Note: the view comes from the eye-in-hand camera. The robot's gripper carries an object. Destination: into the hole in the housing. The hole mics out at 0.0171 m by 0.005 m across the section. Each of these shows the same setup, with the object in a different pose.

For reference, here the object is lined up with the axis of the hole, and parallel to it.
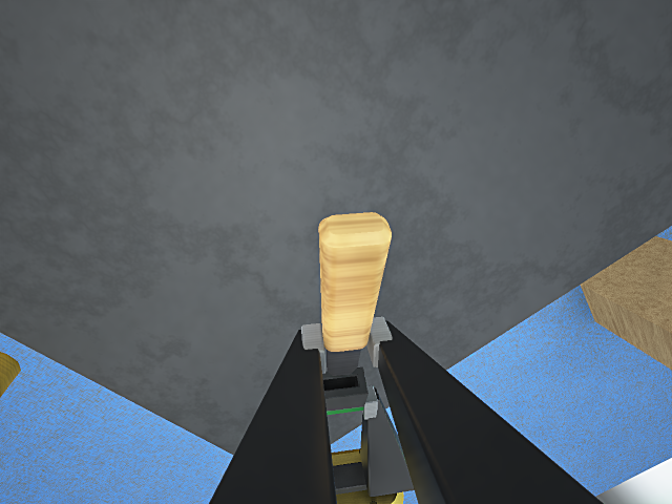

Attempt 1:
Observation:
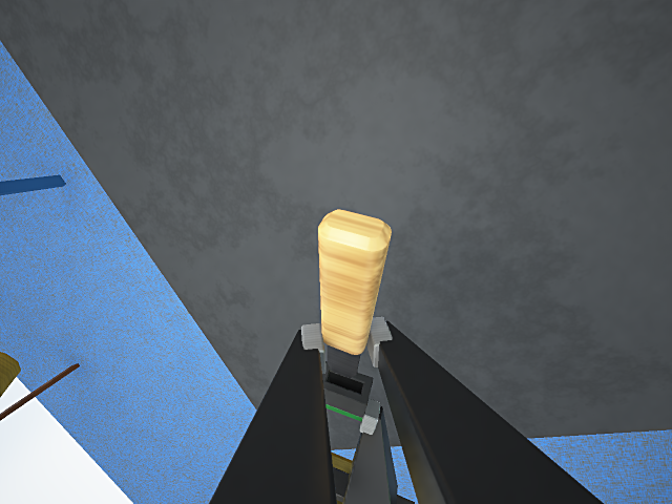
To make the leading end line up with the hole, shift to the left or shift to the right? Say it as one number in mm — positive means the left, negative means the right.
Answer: -2.0
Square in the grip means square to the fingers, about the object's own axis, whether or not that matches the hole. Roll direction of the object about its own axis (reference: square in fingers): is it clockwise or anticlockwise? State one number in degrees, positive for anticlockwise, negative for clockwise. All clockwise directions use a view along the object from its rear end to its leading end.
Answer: -29
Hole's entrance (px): [345, 381]
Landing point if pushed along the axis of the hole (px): [340, 379]

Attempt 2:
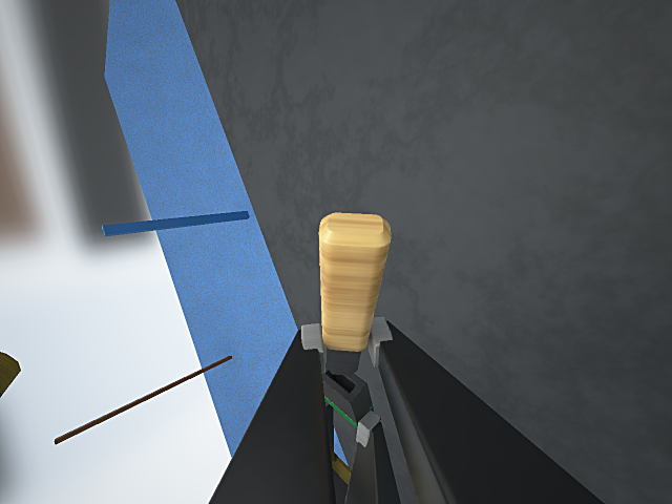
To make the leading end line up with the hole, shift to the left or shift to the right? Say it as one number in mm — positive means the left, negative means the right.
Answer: 1.3
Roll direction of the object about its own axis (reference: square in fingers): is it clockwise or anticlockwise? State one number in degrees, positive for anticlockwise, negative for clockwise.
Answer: -11
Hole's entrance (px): [340, 378]
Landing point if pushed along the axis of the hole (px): [346, 390]

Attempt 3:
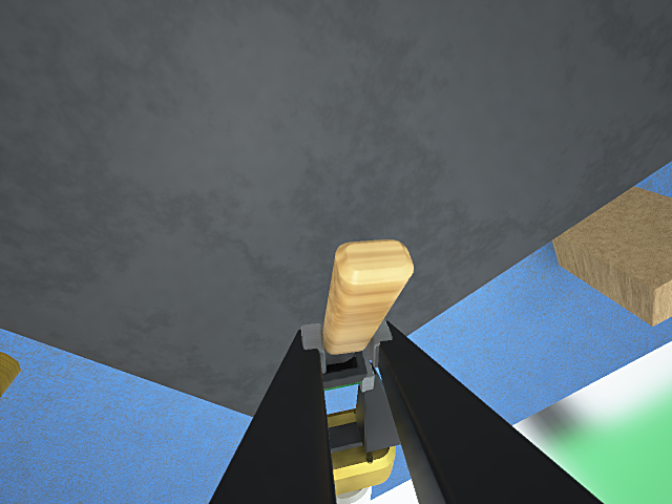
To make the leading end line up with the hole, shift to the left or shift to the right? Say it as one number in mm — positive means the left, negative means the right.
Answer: -2.6
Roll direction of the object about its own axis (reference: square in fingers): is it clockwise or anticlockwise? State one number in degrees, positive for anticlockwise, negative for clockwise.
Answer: 2
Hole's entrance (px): [339, 364]
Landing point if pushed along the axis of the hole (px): [334, 365]

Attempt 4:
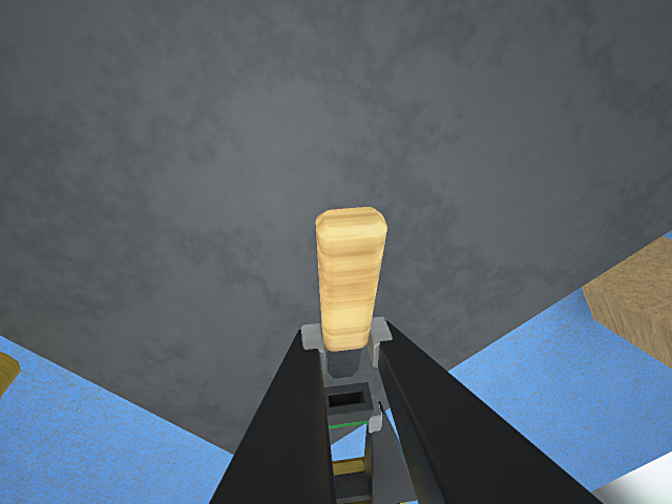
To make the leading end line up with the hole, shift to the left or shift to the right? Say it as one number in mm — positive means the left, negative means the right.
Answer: -2.9
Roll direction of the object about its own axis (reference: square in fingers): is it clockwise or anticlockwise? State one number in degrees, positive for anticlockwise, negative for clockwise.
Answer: 0
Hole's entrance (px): [346, 398]
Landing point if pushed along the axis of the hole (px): [341, 388]
